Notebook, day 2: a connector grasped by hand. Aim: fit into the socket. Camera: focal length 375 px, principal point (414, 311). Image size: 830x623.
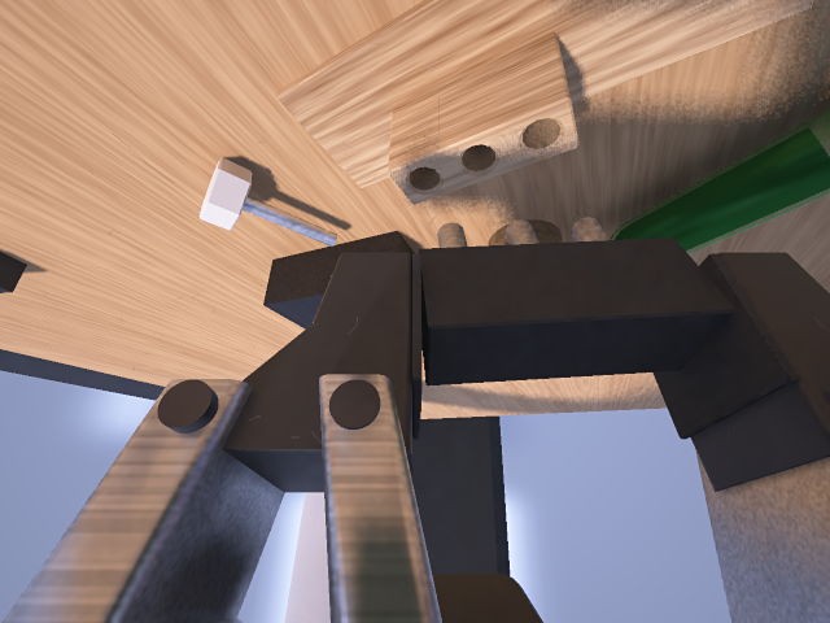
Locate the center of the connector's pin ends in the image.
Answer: (517, 231)

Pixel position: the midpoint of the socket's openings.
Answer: (478, 161)

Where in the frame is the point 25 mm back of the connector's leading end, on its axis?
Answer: (565, 343)

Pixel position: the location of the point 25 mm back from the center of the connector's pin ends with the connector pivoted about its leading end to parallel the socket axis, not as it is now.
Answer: (533, 368)

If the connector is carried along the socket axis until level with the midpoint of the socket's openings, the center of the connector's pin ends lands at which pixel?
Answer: (510, 161)

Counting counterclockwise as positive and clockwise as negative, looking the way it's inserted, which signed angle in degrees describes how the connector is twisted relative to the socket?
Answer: -29°

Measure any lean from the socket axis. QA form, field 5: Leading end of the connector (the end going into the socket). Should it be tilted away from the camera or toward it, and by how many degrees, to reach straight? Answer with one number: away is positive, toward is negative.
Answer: -16°

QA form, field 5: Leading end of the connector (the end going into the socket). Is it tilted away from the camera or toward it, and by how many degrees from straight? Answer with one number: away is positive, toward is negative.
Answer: 16°

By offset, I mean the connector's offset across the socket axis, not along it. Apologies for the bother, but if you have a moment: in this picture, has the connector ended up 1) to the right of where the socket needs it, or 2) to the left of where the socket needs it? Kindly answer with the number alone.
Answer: 1

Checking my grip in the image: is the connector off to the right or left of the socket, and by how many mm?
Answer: Right, 6.0 mm

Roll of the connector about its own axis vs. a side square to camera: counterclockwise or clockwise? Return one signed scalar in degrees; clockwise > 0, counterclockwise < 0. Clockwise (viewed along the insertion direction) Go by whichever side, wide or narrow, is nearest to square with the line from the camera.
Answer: 29
